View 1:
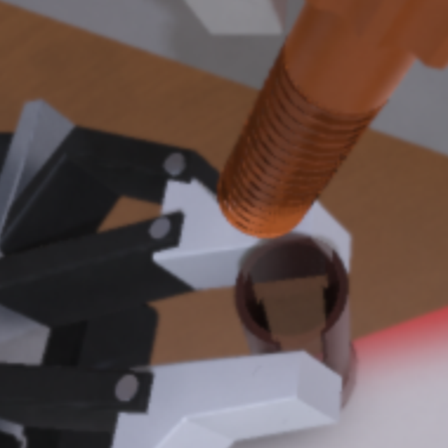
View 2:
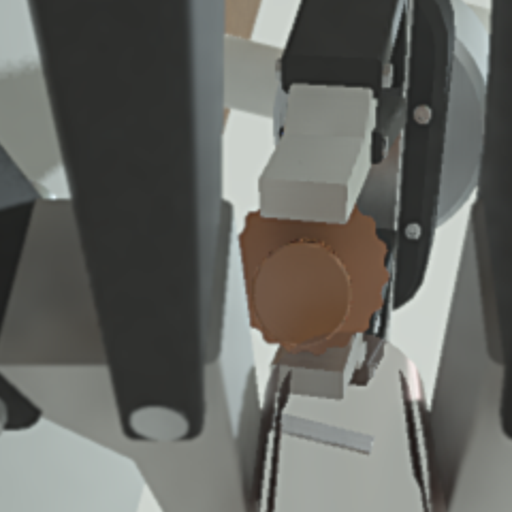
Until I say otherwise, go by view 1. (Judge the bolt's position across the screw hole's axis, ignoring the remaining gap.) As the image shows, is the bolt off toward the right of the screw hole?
No
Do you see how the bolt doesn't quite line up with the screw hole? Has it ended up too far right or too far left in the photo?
It's ended up too far left.
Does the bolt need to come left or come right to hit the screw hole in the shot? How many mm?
Right, 2 mm
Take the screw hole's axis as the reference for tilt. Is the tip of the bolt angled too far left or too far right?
Too far left
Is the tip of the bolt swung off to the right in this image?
No.
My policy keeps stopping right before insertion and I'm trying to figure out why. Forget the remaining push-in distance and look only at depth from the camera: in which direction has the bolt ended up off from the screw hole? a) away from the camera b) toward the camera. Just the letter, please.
a
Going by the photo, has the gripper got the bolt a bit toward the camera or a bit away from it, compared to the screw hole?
A bit away from the camera, 7 mm.
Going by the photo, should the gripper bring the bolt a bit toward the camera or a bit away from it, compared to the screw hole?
A bit toward the camera, 7 mm.
